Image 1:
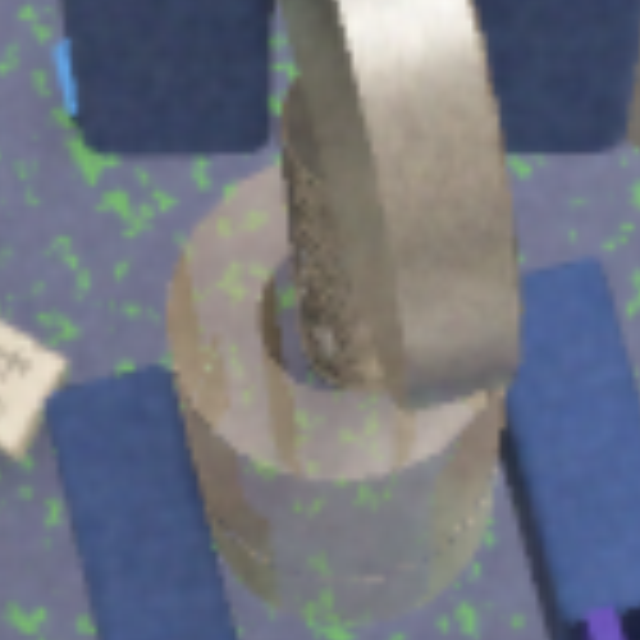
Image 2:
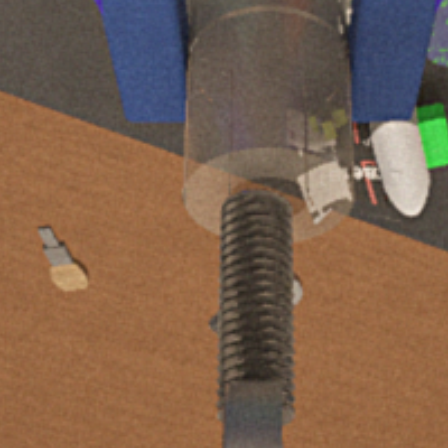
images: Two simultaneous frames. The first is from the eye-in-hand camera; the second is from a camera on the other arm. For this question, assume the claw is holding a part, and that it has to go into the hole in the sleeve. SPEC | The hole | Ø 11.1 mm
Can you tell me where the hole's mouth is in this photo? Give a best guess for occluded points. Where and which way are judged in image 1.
[338, 315]
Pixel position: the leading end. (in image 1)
[371, 327]
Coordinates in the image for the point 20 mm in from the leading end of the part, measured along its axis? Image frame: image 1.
[367, 196]
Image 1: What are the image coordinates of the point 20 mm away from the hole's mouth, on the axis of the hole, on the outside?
[332, 185]
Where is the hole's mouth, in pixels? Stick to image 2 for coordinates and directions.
[268, 200]
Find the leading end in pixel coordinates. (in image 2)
[256, 208]
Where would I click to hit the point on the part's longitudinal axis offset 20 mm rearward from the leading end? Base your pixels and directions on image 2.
[256, 343]
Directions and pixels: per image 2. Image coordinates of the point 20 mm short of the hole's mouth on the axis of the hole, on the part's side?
[268, 331]
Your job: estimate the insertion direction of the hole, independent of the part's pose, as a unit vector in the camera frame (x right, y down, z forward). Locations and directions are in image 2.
[0.00, -0.93, 0.36]
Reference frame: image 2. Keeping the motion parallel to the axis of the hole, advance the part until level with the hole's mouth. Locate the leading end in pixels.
[256, 189]
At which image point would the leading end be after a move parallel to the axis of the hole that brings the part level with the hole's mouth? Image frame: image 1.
[371, 345]
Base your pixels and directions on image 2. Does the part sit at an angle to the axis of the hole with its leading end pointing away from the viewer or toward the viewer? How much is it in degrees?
0.1° toward
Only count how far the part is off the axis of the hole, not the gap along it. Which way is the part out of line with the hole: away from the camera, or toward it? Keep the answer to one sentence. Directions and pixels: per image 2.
It is out of line toward the camera.
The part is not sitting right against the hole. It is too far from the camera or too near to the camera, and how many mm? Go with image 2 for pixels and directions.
Too near to the camera, by 2.7 mm.
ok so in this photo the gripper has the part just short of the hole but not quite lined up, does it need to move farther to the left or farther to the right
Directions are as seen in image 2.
farther to the right
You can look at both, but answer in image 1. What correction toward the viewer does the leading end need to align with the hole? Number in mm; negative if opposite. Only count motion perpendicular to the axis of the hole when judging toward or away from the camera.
-2.3
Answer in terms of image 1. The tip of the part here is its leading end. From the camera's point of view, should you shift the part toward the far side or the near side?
The far side
